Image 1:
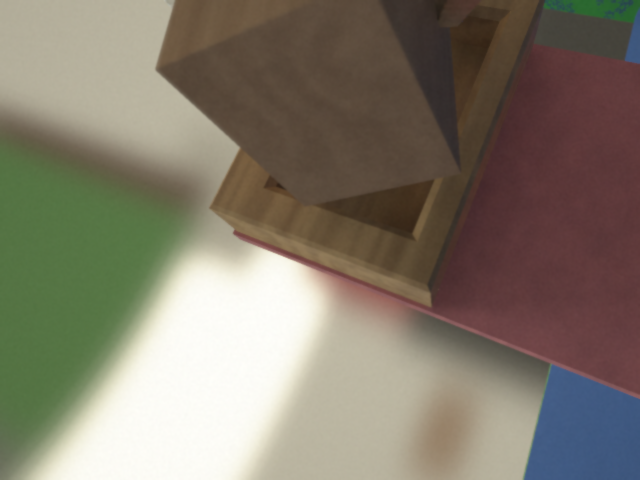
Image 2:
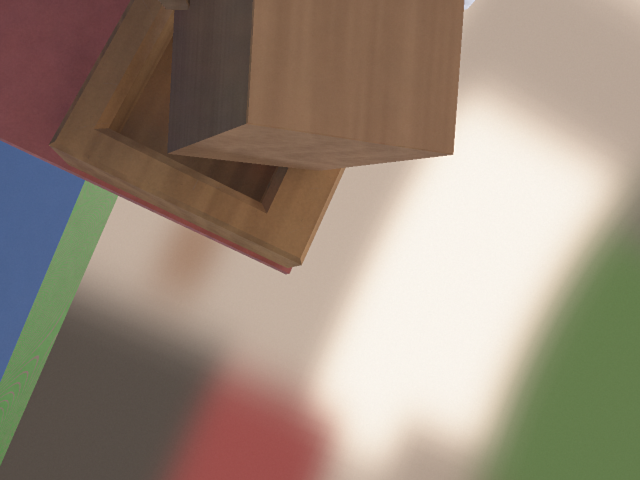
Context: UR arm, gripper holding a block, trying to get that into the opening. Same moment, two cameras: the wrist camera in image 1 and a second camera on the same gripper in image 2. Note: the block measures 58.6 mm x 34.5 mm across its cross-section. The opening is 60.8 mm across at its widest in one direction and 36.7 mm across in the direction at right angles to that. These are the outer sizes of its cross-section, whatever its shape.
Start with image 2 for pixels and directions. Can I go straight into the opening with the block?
No. Tilt the block's rear end 16° to the left and 5° further from the camera, pivoting on its leading end. Turn it 24° clockwise, as seen from its rear end. Shift the block 0.9 mm to the left and 1.6 mm nearer to the camera. Then slide it straight in.
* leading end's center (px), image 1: (378, 84)
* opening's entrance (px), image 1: (387, 99)
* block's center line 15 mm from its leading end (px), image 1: (351, 37)
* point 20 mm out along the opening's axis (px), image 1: (377, 45)
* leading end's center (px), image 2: (255, 25)
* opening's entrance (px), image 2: (246, 48)
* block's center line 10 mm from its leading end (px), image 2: (274, 10)
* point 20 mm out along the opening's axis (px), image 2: (256, 3)
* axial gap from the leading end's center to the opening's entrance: 8.5 mm
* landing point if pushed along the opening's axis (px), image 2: (251, 43)
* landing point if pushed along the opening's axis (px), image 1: (382, 104)
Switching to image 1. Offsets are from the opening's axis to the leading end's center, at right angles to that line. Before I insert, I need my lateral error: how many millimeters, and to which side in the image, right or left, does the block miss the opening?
1.3 mm, left
